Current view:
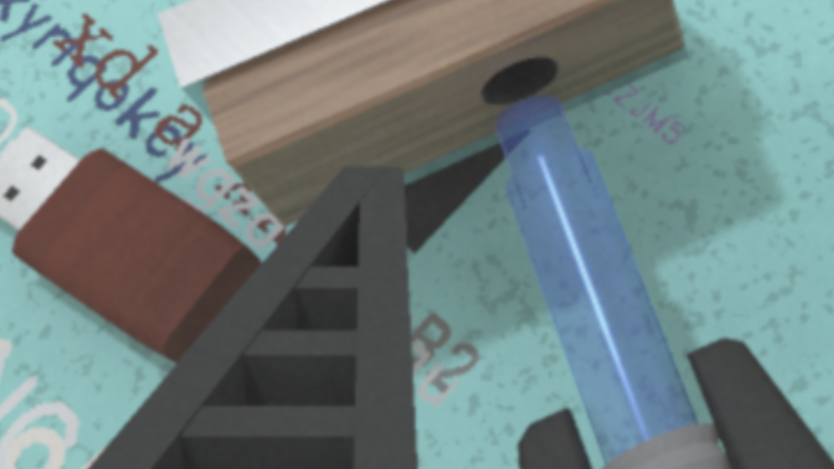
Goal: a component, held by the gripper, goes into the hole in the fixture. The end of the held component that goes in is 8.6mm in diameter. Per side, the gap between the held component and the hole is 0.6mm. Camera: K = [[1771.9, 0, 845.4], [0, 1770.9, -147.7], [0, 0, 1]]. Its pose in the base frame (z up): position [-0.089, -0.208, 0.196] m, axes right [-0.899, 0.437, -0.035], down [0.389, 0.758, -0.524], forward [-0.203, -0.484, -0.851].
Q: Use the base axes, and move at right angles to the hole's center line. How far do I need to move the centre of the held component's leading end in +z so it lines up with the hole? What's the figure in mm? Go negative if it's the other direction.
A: +4.1

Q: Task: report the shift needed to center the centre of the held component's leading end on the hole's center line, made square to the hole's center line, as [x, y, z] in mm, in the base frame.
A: [-0.8, 0.0, 4.1]

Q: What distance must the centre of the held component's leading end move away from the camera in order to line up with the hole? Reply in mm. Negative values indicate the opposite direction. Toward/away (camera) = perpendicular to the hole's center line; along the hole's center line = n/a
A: -4.1

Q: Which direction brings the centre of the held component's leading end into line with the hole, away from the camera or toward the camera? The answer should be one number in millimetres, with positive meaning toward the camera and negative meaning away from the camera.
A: +4.1

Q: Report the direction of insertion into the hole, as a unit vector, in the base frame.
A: [0.00, -1.00, 0.00]

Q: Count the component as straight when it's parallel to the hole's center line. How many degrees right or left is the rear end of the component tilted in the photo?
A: 2° left.

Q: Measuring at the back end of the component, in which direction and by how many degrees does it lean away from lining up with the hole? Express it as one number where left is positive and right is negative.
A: +2°
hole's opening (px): (520, 81)
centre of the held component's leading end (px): (527, 112)
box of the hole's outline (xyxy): [482, 58, 557, 103]
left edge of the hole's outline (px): (483, 97)
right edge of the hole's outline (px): (556, 65)
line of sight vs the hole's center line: 63°
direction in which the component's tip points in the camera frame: [-0.41, -0.78, 0.48]
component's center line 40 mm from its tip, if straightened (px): (649, 401)
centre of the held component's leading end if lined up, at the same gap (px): (527, 96)
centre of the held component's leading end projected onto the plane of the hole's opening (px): (520, 97)
